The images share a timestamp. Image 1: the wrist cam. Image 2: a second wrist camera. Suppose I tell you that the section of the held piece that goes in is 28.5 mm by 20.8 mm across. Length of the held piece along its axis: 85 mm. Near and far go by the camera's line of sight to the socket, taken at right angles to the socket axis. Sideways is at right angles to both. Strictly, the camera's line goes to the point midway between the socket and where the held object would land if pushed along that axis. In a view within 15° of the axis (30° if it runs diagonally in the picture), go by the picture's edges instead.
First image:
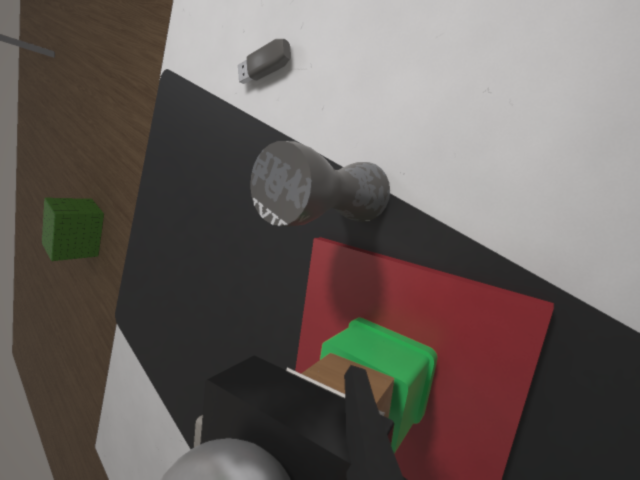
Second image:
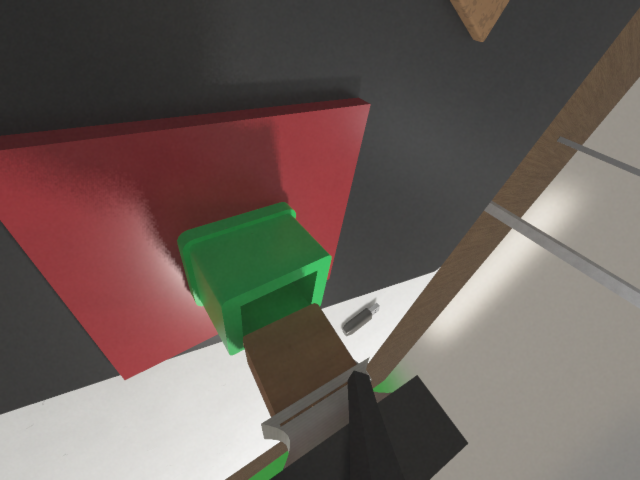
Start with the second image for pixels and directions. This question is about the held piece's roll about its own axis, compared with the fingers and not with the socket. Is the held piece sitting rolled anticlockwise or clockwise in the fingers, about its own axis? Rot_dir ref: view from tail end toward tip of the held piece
Anticlockwise
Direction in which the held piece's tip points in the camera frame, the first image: [0.52, -0.03, 0.86]
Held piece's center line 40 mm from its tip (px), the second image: [339, 441]
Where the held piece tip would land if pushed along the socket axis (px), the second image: [273, 321]
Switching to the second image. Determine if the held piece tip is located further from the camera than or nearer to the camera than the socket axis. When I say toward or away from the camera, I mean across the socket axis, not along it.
Further
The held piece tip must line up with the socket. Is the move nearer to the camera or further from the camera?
Nearer
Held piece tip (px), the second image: [280, 331]
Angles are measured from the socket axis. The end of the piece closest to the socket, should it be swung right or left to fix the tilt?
It should be swung left.
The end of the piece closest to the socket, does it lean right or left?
It leans right.
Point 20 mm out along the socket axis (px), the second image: [312, 349]
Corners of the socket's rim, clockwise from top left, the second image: [240, 306], [317, 270], [311, 305], [243, 341]
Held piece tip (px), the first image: [358, 387]
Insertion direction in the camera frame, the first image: [0.59, -0.07, 0.80]
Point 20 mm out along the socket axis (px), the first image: [329, 420]
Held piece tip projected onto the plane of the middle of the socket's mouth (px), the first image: [364, 382]
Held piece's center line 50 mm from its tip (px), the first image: [283, 469]
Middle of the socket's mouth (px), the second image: [280, 306]
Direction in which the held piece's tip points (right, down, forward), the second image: [-0.52, -0.68, 0.52]
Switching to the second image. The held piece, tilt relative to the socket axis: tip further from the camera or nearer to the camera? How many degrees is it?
Nearer, 2°
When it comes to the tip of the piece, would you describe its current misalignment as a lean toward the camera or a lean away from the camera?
Toward
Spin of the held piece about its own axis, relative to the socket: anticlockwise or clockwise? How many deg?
Anticlockwise, 4°
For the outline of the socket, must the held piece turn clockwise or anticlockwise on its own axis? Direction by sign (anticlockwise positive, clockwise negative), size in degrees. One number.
-4
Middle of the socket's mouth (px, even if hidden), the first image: [355, 395]
